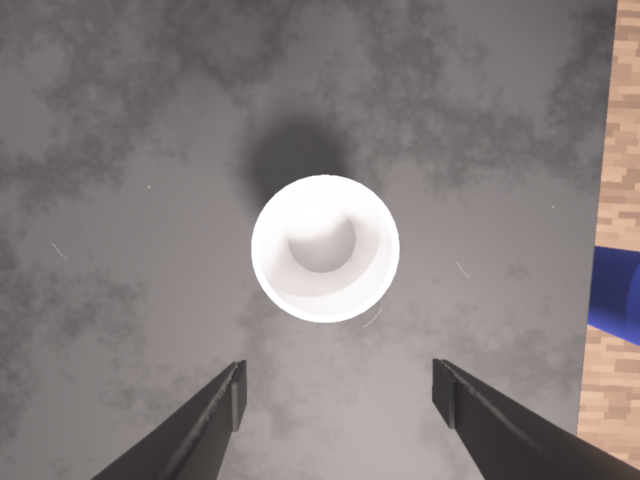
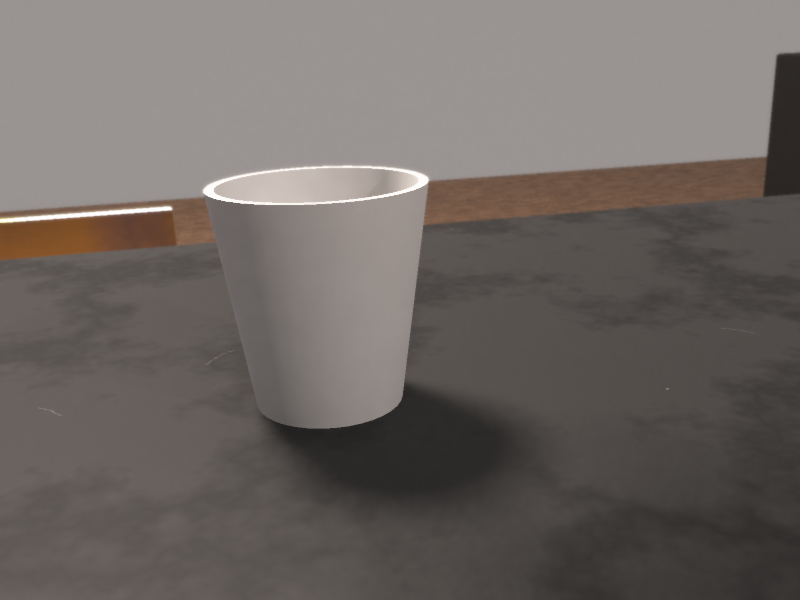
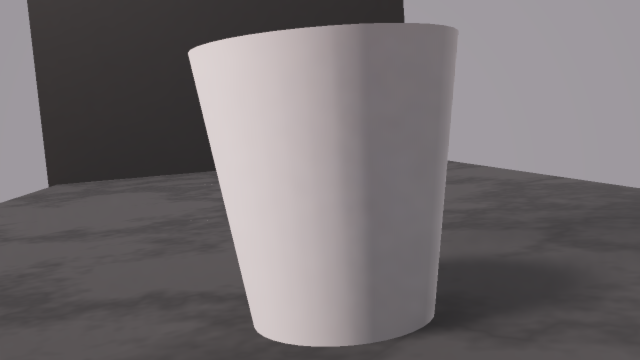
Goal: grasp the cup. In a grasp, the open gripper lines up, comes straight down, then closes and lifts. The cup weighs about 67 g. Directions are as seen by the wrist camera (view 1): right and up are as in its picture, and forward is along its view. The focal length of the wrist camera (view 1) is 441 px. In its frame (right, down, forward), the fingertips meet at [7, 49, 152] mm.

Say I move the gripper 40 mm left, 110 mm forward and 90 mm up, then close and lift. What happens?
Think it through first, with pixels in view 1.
Open fingertips: [209, 169] and [317, 169]
Their height above the table: 66 mm
Way in: a finger hits the cup at [318, 179].
Answer: A finger hits the cup on the way in.
